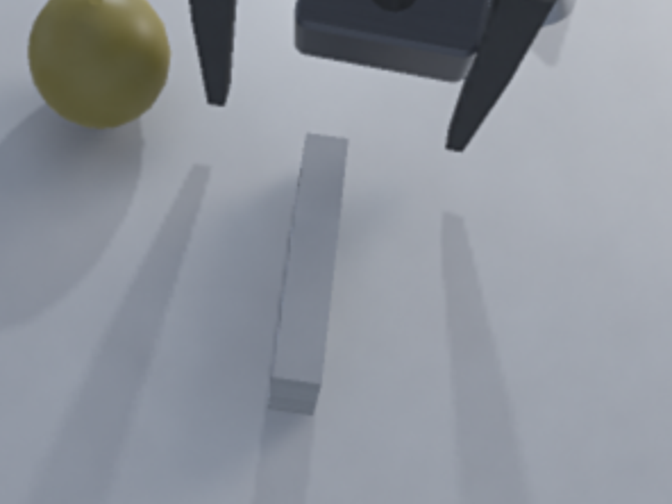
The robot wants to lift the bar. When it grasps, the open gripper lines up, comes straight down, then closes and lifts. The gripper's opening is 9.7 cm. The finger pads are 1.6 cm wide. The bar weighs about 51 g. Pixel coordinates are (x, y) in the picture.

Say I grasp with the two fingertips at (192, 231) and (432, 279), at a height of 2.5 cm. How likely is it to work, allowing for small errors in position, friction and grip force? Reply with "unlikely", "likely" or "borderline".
borderline
